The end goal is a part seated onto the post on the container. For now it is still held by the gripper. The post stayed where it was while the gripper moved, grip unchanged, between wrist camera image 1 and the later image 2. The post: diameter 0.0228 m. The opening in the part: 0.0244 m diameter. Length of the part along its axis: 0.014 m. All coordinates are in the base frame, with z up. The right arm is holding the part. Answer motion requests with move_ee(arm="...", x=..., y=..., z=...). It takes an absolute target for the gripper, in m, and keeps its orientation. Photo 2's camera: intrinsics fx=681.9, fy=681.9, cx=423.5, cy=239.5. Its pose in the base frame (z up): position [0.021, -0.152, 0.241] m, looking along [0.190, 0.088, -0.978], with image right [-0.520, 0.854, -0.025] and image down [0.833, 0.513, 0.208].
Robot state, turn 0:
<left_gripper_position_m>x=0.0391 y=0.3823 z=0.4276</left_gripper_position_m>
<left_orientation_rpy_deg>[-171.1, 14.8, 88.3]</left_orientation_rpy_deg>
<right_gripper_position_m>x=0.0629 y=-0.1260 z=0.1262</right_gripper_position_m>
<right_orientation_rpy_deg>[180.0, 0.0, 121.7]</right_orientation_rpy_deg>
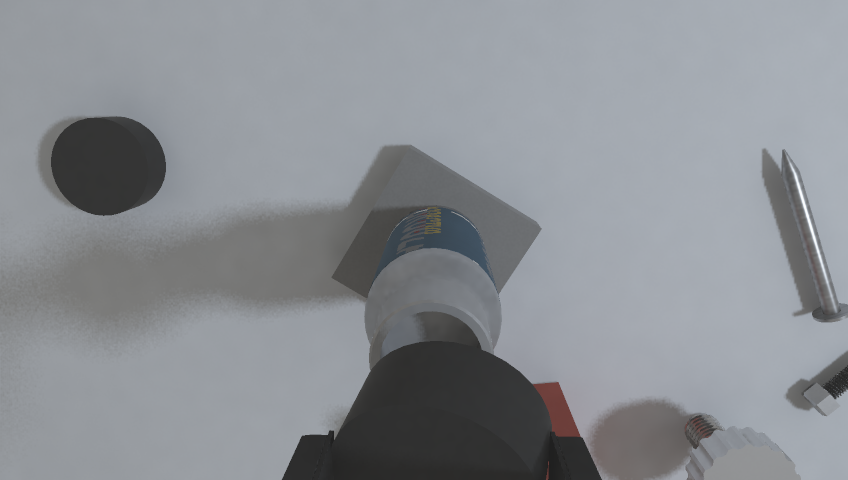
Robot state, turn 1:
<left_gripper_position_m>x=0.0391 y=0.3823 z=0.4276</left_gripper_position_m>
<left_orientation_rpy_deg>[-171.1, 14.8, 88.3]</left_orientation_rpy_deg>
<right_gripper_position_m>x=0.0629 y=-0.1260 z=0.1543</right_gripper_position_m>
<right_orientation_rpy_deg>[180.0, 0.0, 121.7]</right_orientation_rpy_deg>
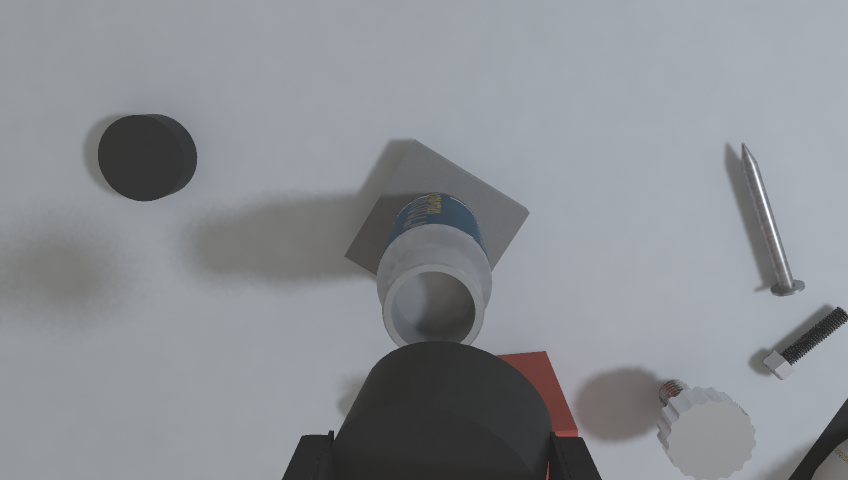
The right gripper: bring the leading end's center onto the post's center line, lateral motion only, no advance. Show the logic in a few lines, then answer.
Now at x=0.0629 y=-0.1260 z=0.1543
Move by x=0.0016 y=-0.0034 z=0.0000
x: 0.0629 + 0.0016 = 0.0645
y: -0.1260 - 0.0034 = -0.1294
z: 0.1543 + 0.0000 = 0.1543
Answer: move_ee(arm="right", x=0.0645, y=-0.1294, z=0.1543)
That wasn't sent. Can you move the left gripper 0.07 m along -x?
move_ee(arm="left", x=-0.0309, y=0.3823, z=0.4276)
